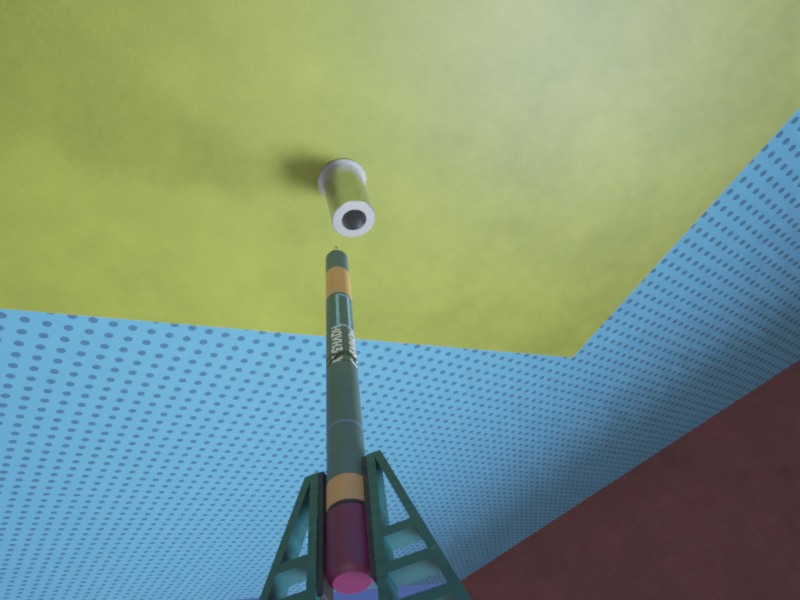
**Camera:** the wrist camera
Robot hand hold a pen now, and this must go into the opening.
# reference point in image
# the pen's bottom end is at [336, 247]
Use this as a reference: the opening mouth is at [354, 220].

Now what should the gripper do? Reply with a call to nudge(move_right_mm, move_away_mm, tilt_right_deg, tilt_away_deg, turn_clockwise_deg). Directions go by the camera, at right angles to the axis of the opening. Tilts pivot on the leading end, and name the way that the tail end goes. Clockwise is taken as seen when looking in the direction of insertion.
nudge(10.4, -5.3, 4, 16, 0)
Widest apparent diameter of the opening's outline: 25 px
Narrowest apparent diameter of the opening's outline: 20 px
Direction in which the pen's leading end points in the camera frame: [-0.13, -0.51, 0.85]
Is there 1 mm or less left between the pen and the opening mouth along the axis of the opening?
No
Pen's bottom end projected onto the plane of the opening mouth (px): [333, 235]
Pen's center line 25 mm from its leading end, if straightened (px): [346, 287]
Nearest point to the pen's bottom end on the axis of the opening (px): [357, 231]
